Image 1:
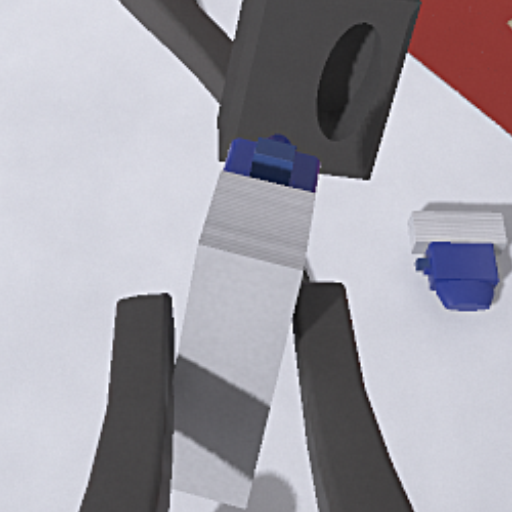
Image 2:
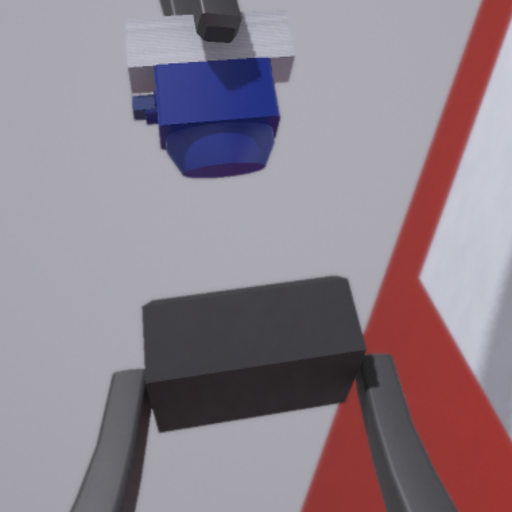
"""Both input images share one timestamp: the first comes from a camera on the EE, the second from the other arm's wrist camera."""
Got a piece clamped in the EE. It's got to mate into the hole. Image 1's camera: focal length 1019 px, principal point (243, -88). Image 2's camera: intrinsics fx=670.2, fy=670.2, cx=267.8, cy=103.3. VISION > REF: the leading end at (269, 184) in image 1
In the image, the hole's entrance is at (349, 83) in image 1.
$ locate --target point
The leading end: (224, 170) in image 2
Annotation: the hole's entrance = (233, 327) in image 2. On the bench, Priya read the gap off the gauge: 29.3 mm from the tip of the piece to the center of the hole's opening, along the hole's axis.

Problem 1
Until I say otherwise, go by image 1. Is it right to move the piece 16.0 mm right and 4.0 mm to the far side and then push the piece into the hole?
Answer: No. Swing the piece's back end 11.4° right and 3.9° to the far side, pivoting on its leading end. Then make that move, and guide it straight in.
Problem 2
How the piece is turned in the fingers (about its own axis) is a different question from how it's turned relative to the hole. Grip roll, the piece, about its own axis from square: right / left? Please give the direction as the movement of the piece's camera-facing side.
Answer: Right
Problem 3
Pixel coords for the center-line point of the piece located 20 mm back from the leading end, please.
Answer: (249, 273)
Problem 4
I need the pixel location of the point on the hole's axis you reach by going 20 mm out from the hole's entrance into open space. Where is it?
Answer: (366, 151)
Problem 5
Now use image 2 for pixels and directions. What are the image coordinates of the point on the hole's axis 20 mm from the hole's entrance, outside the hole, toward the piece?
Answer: (221, 245)
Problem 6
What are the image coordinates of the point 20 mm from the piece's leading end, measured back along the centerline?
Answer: (214, 94)
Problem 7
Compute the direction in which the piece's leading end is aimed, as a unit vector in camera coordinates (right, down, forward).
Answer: [0.15, 0.87, -0.47]
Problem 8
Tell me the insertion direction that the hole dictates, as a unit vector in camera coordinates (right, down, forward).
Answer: [0.17, 0.75, -0.64]
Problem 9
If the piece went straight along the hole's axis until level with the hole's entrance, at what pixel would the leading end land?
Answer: (242, 291)
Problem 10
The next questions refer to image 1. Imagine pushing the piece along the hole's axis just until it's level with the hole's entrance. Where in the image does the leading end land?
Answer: (259, 79)
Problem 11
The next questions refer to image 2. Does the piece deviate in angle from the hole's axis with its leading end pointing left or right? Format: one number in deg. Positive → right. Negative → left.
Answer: -1.3
